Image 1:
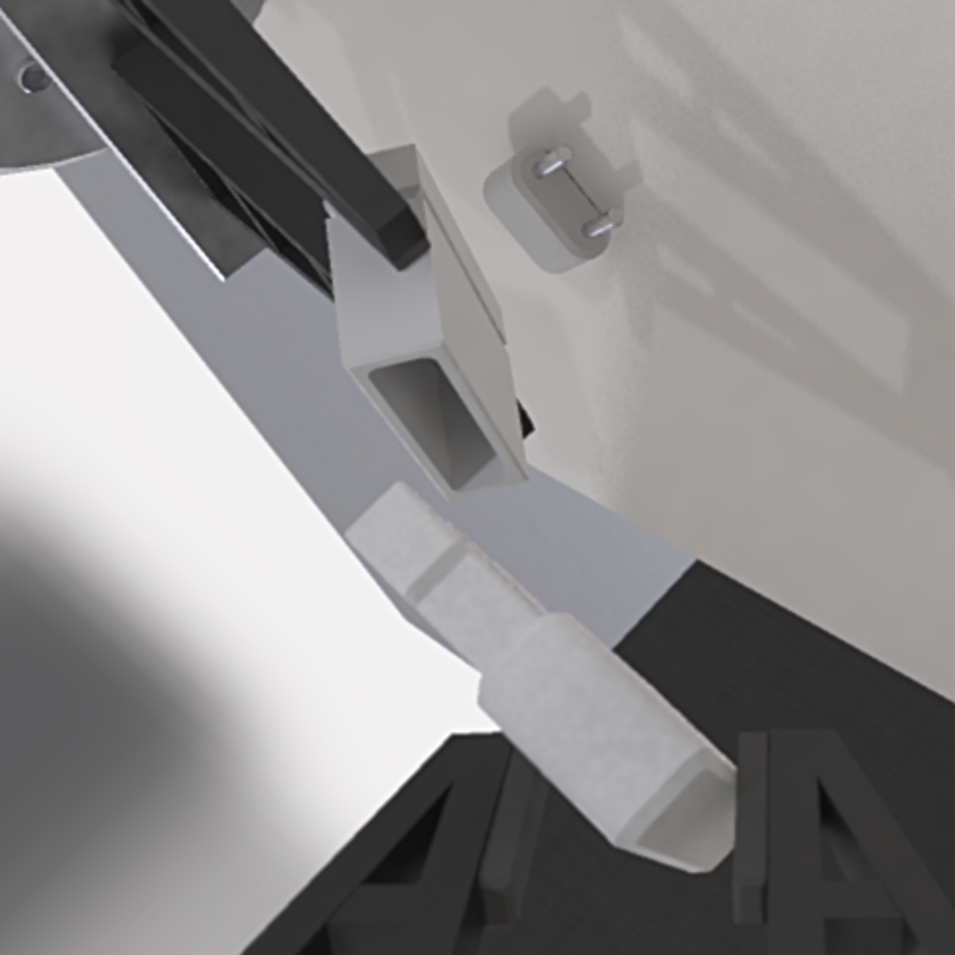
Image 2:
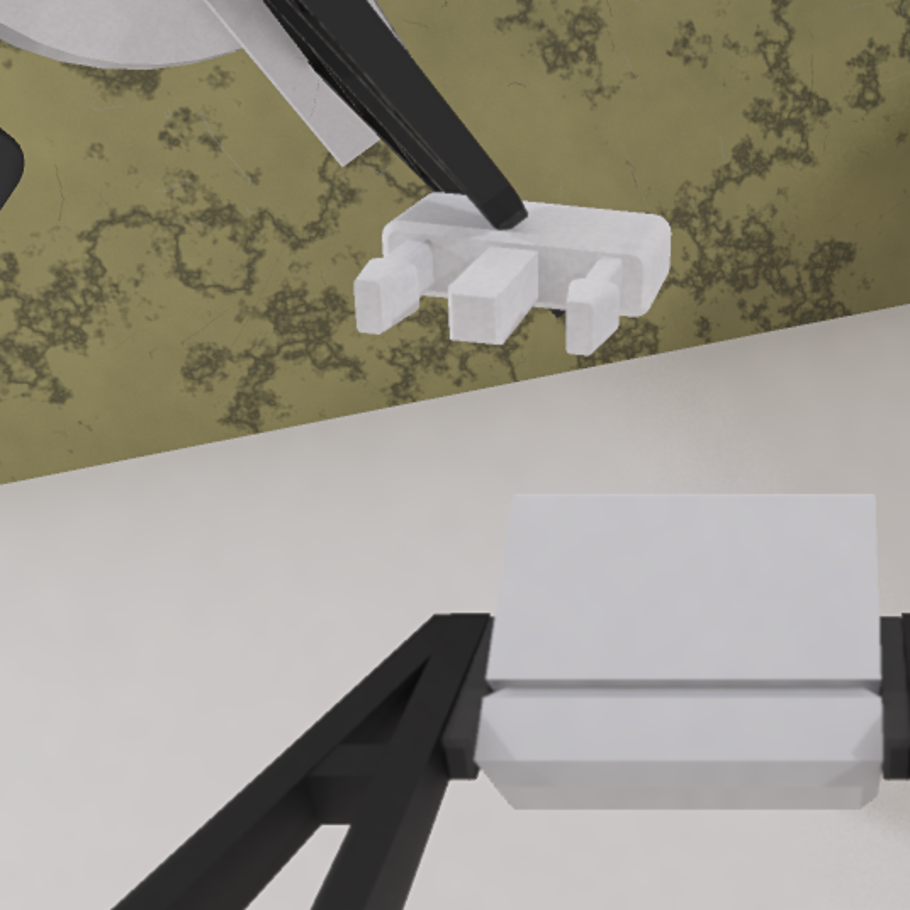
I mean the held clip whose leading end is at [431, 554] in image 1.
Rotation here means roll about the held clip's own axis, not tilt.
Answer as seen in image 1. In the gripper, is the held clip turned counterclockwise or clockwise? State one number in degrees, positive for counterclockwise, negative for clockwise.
10
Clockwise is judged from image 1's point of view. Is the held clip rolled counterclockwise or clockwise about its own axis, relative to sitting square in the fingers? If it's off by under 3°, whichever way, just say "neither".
counterclockwise
